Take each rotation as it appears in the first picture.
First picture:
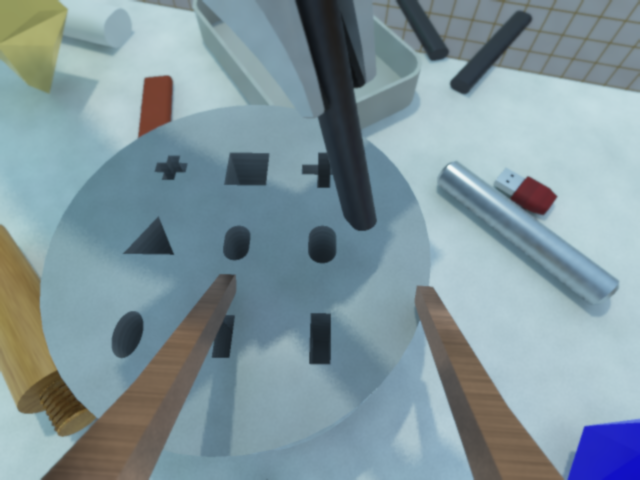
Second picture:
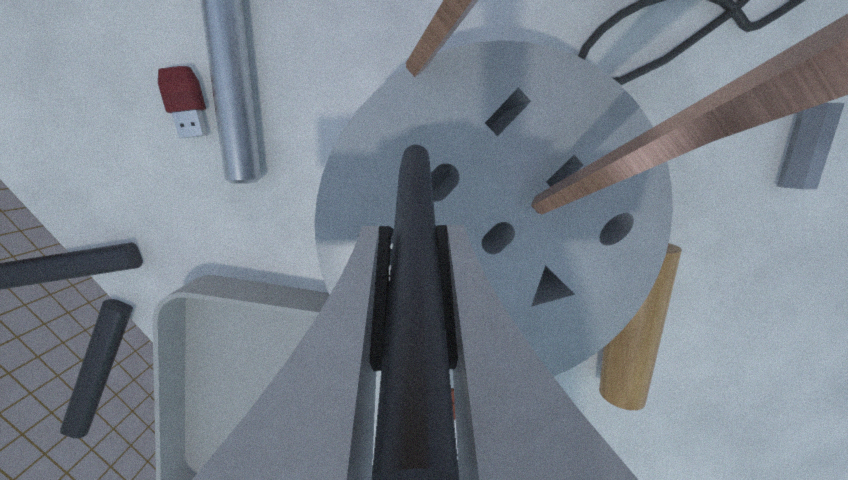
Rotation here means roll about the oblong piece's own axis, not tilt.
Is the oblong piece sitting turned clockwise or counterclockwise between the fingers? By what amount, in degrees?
14.7° clockwise
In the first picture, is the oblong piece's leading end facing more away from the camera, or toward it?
Away
